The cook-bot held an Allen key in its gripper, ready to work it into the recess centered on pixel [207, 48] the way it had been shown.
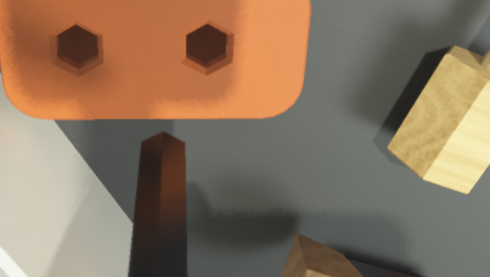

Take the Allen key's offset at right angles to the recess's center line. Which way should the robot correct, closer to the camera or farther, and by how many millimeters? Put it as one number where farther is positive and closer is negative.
-12.0 mm
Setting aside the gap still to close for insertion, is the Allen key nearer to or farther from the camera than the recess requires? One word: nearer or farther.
farther
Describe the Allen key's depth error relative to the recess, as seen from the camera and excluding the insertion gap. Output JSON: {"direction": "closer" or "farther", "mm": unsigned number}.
{"direction": "farther", "mm": 12.0}
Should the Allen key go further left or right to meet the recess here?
right
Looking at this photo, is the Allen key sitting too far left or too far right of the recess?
It's sitting too far left.
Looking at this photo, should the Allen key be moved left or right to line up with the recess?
It should be moved right.
